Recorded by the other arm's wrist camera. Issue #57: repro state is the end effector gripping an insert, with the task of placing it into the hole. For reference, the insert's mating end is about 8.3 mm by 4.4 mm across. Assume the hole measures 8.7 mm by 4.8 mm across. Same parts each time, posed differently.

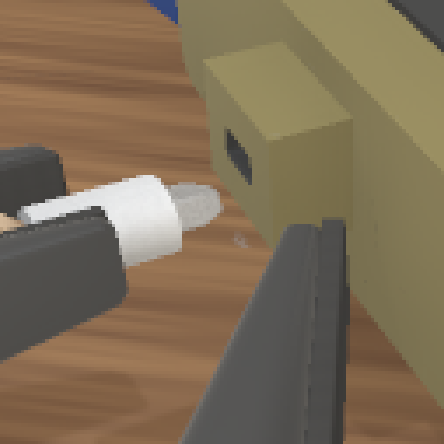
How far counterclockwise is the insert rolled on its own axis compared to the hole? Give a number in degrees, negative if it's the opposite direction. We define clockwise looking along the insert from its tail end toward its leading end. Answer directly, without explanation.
22
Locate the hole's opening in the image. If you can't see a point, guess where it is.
(238, 156)
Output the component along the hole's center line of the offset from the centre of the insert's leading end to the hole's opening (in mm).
6.6 mm

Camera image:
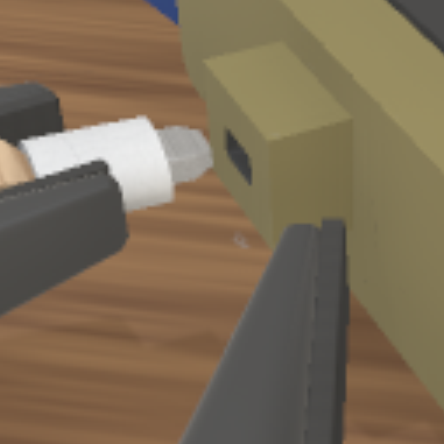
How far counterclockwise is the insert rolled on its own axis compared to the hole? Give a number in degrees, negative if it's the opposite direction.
0
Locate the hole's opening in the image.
(238, 156)
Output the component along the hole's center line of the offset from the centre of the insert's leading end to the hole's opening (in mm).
2.7 mm

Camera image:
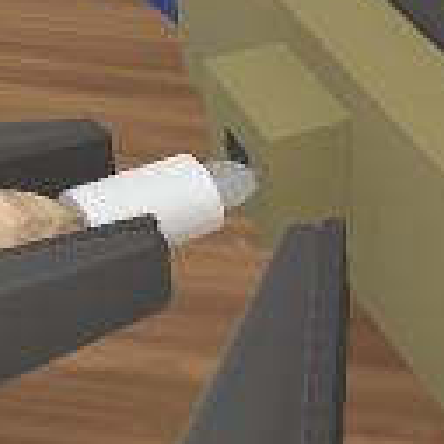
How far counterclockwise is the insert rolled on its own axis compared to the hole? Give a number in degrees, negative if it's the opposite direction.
17
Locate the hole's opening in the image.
(238, 156)
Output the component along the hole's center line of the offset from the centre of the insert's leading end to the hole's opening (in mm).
0.4 mm

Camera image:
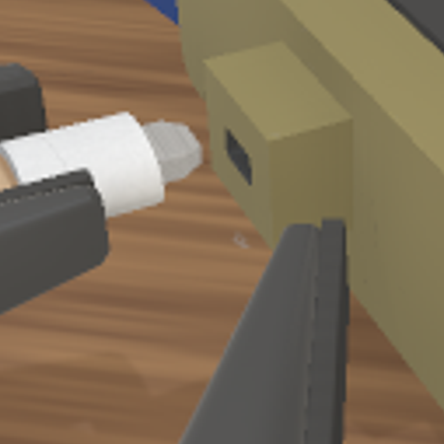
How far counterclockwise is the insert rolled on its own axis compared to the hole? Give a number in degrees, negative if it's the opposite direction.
-4
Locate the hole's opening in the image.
(238, 156)
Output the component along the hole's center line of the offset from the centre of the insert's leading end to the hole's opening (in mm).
6.4 mm

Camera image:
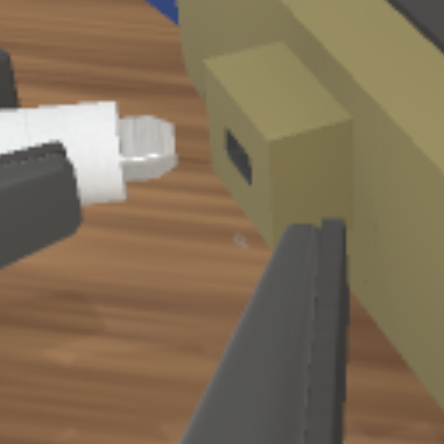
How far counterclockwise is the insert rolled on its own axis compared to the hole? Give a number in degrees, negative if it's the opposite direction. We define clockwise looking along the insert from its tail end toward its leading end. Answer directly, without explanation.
-15
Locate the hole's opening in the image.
(238, 156)
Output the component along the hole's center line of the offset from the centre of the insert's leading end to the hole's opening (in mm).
7.6 mm

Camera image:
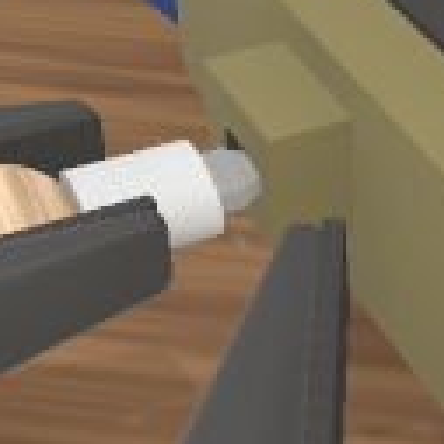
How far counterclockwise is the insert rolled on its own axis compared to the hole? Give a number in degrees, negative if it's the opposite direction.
-10
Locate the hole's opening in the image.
(238, 156)
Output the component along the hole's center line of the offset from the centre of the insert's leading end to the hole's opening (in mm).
0.2 mm

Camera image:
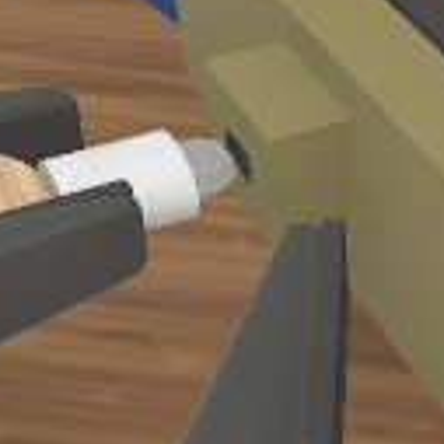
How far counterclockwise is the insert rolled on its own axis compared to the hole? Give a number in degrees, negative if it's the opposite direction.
0
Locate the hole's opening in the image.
(238, 156)
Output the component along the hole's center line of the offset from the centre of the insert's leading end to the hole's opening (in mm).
1.5 mm
